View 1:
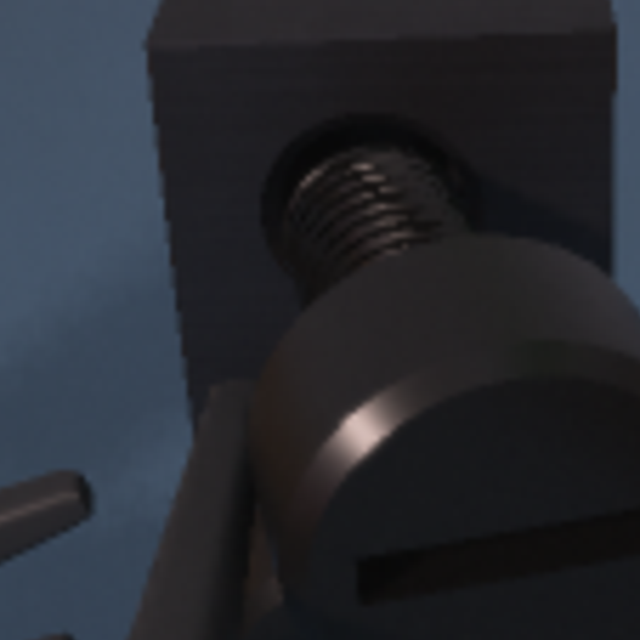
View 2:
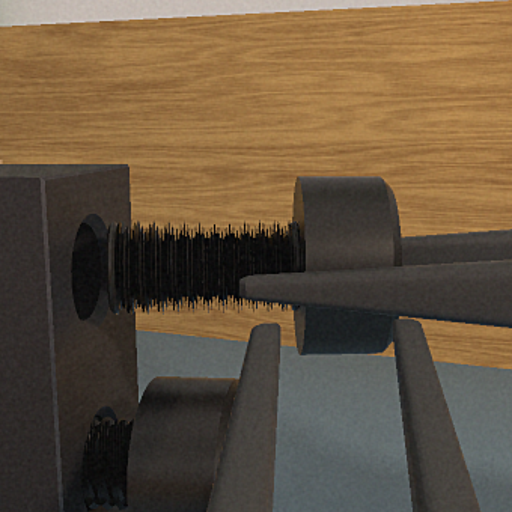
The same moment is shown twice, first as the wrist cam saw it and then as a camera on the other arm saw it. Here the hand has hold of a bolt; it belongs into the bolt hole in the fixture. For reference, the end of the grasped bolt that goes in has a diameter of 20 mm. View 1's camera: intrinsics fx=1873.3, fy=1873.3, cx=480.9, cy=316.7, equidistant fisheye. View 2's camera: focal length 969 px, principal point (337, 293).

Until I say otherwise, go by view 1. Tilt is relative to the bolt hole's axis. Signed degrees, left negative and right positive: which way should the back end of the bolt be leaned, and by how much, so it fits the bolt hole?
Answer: -13°
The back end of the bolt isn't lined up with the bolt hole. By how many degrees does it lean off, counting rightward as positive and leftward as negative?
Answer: +13°
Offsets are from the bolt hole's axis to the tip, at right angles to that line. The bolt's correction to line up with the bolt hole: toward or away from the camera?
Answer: Away
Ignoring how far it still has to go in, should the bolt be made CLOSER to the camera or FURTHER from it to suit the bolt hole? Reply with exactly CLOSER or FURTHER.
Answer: FURTHER
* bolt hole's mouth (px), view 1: (372, 214)
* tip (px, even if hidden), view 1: (371, 223)
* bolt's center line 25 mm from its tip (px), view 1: (423, 343)
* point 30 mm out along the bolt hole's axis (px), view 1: (362, 361)
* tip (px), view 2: (111, 268)
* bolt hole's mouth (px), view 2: (93, 271)
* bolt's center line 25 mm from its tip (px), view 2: (231, 266)
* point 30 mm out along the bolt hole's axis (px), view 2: (234, 274)
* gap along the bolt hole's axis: 3.8 mm
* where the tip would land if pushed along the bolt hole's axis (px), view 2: (93, 267)
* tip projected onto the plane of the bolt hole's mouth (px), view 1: (372, 207)
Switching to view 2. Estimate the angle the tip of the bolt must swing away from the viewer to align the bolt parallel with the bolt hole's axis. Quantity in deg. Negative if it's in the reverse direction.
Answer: +13
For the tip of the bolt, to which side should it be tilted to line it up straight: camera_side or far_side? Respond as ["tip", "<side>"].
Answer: ["tip", "far_side"]
